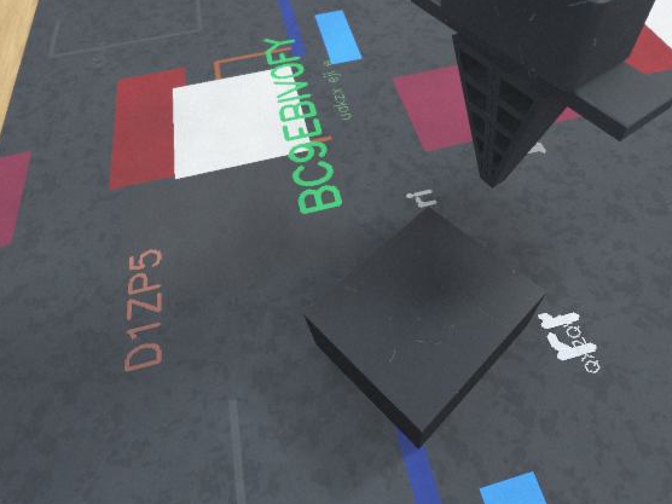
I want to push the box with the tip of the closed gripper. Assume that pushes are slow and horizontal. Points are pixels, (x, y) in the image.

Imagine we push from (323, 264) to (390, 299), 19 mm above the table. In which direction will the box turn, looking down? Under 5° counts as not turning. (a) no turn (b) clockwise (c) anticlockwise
a
